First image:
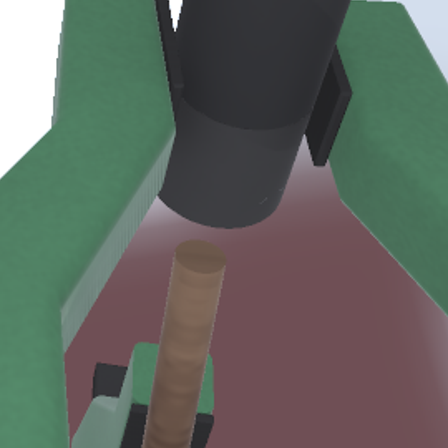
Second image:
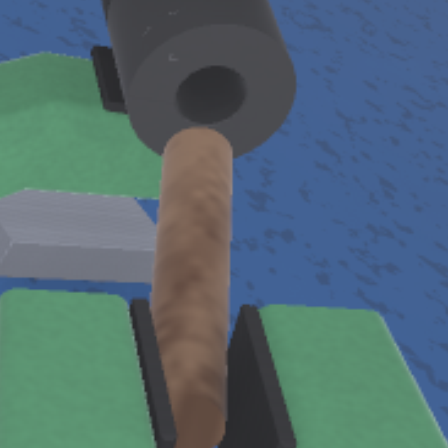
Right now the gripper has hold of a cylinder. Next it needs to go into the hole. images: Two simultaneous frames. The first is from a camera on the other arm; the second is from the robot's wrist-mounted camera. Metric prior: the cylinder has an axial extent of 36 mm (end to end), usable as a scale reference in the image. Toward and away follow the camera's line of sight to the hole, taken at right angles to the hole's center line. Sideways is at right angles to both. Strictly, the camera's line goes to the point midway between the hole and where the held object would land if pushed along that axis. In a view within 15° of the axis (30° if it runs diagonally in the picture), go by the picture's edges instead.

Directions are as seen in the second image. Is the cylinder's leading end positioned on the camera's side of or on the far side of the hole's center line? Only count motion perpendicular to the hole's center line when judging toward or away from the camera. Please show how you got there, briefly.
The second image: tip at (197, 156), hole at (211, 96)
The first image: tip at (200, 256), hole at (214, 174)
Let g be the gap along the axis, d the offset away from the second image's camera, and s the offset to the right in the second image
s ≈ -2.6 mm
In the second image it looks 4.6 mm out along the axis: 0.57 g + 0.82 d + 0.01 s = 4.6
In the first image it looks 9.4 mm out along the axis: 0.7 g - 0.16 d - 0.7 s = 9.4
Solving: g = 10.5 mm, d = -1.6 mm
Answer: Camera's side
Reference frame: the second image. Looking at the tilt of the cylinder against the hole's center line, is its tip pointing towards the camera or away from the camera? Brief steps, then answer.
If it were straight, the cylinder would be seen about 37° from end-on
It's seen about 31° from end-on
Its rear end leans 37 - 31 = 6° towards the camera, so its tip points away from the camera
Answer: Away
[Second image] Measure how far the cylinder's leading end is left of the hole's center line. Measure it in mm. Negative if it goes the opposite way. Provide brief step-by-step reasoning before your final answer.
Tip at (197, 156), hole at (211, 96)
Gap along the axis ≈ 10.5 mm
Pushed straight in, it lands at (179, 90)
Its miss has a component of 29.2 px left
Scale that way ≈ 11.35 px/mm
Offset = 29.2 / 11.35 = 2.6 mm
Answer: 2.6
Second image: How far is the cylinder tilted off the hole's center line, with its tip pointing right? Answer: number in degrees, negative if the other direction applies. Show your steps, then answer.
Tip at (197, 156)
30 mm back along its center line: (185, 370)
If it were straight, that would be at (264, 391)
The difference has a component of 68.7 px left
At about 14.06 px/mm, that's 68.7 / 14.06 = 4.9 mm
Its rear end leans asin(4.9 / 30) = 9° that way, so its tip points right
Answer: 9
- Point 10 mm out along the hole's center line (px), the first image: (197, 232)
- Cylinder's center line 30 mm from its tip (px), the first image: (166, 440)
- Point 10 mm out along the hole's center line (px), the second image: (230, 159)
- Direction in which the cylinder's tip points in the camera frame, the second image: [0.21, -0.60, 0.77]
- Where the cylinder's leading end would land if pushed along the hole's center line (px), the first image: (218, 195)
